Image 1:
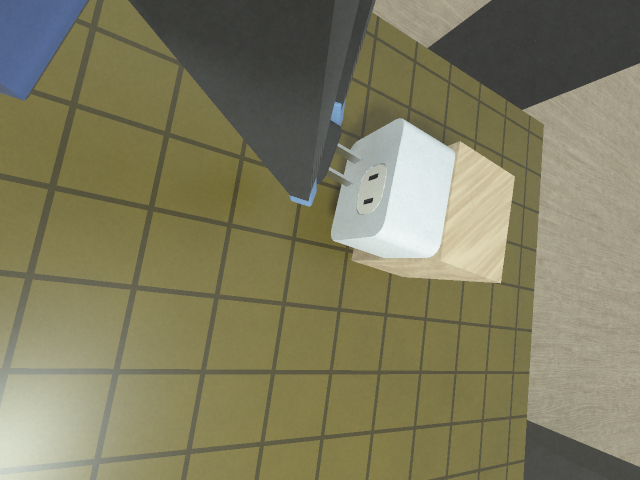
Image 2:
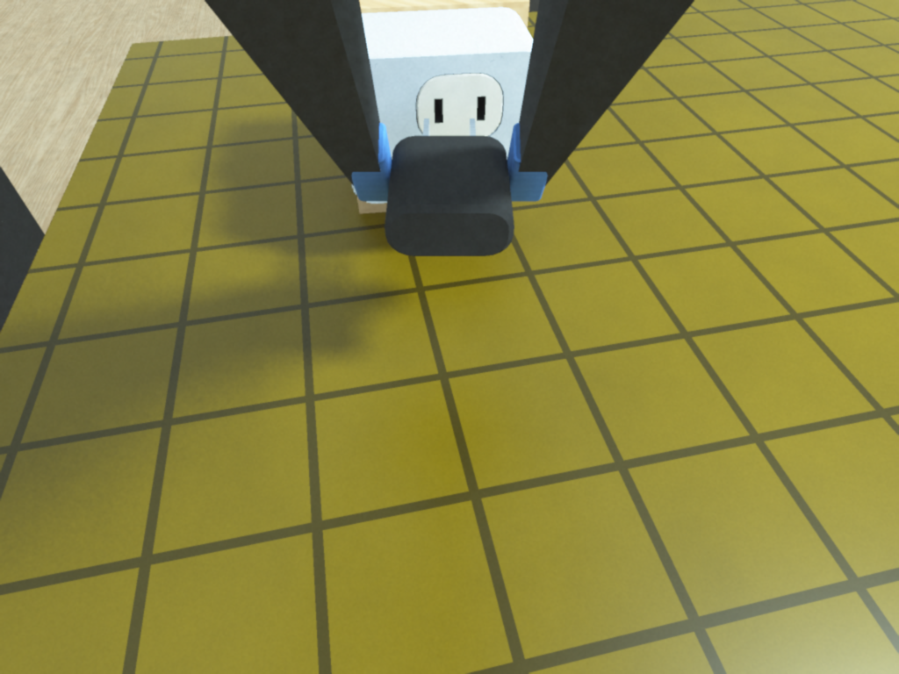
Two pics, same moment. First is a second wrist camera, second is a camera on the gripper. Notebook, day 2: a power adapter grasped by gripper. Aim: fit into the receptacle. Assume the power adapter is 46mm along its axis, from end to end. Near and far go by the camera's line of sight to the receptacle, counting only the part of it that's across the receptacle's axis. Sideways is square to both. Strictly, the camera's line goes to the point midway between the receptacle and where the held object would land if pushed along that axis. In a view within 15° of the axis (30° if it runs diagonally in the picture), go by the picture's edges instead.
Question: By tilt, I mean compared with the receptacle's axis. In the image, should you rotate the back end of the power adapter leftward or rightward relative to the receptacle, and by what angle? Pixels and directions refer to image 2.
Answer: Rightward, 7°
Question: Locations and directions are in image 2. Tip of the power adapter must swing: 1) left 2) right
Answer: 1
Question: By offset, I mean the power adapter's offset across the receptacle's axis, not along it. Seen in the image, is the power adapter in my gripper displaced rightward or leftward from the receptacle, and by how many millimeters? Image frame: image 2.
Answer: Leftward, 4 mm
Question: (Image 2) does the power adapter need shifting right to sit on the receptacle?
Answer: yes
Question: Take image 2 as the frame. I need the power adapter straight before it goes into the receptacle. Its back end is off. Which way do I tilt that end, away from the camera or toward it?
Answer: Toward the camera.
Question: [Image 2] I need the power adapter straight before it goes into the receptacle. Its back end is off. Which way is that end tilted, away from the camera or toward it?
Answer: Away from the camera.
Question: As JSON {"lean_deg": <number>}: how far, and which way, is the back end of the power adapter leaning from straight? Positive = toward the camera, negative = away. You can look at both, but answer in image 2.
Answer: {"lean_deg": -2}
